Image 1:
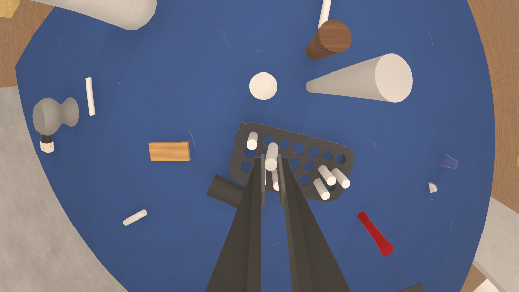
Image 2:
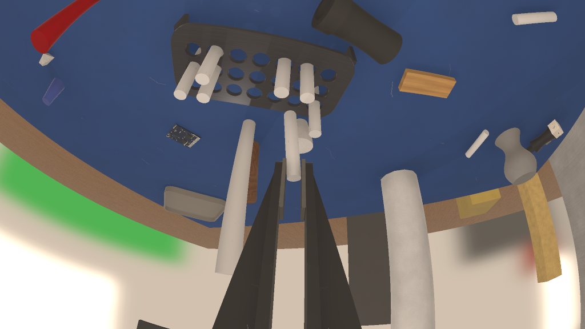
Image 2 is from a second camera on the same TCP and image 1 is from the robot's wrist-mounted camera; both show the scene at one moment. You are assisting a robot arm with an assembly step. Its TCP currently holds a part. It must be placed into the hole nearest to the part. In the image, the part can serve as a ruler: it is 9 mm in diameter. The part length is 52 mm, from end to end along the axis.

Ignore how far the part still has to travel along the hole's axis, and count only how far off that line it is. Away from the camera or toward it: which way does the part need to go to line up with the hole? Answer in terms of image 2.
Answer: away
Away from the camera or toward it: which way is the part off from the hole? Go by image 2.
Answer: toward
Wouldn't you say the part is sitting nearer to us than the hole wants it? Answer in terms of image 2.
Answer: Yes
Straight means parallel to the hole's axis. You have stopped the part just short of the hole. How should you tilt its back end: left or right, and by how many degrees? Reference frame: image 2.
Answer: Left, 5°
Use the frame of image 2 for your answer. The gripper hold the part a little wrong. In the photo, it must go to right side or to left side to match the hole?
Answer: Right side
